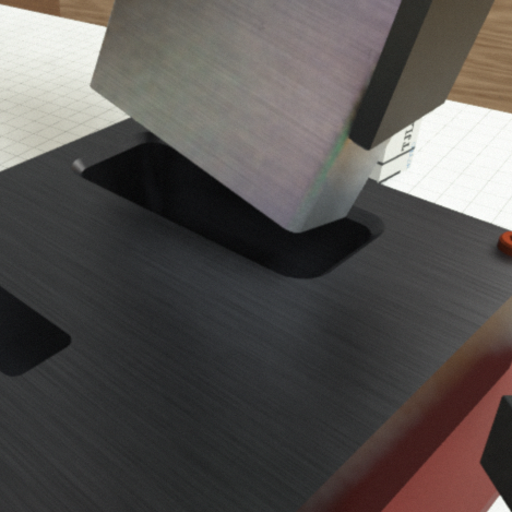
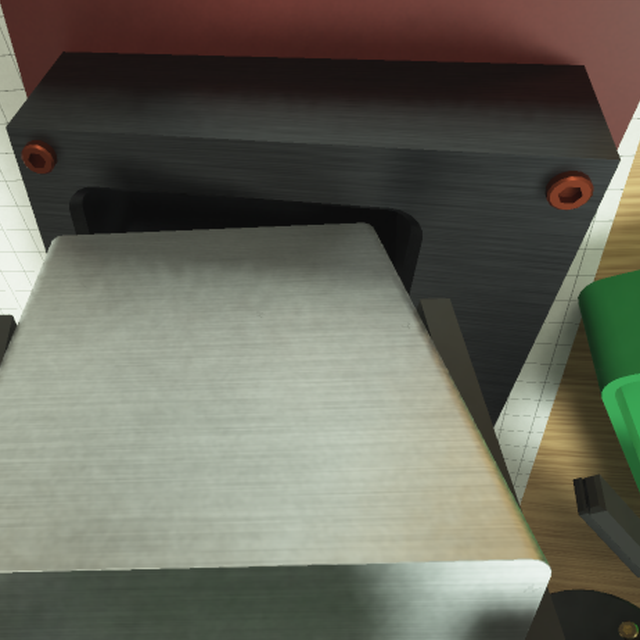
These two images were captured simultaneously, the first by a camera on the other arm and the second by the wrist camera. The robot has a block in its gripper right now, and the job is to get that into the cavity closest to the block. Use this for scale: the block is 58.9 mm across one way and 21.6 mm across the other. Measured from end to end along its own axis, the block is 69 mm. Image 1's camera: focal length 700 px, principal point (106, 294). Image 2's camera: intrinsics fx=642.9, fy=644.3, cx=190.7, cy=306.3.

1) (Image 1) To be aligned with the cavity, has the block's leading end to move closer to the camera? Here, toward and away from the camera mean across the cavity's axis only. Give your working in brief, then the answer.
Image 1: leading end at (211, 146), cavity at (214, 192)
Image 2: leading end at (213, 281), cavity at (237, 258)
Let g be the gap along the axis, d the offset away from image 1's camera, and s the offset to the right in image 1
s ≈ -1.2 mm
In image 1 it looks 9.4 mm out along the axis: 0.88 g + 0.48 d = 9.4
In image 2 it looks 5.3 mm out along the axis: 0.69 g - 0.46 d - 0.56 s = 5.3
Solving: g = 8.9 mm, d = 3.3 mm
=> yes
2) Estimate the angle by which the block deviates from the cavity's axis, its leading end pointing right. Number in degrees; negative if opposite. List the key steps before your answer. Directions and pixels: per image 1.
Leading end at (211, 146)
20 mm back along its center line: (250, 54)
If it were straight, that would be at (217, 50)
The difference has a component of 34.0 px right
At about 5.27 px/mm, that's 34.0 / 5.27 = 6.5 mm
Its back end leans asin(6.5 / 20) = 19° that way, so its leading end points left
=> -19
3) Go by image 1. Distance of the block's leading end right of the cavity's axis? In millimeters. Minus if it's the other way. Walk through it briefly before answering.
Leading end at (211, 146), cavity at (214, 192)
Gap along the axis ≈ 8.9 mm
Pushed straight in, it lands at (209, 184)
Its miss has a component of 5.5 px left
Scale that way ≈ 4.7 px/mm
Offset = 5.5 / 4.7 = 1.2 mm
=> -1.2
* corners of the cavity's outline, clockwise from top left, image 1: (71, 166), (151, 131), (383, 222), (304, 278)
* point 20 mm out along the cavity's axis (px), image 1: (220, 101)
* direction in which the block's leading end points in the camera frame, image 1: [-0.29, 0.76, 0.58]
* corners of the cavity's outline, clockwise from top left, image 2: (74, 193), (415, 219), (392, 319), (98, 288)
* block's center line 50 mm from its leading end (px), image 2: (220, 487)
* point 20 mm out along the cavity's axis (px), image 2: (217, 333)
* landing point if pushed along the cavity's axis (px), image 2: (221, 249)
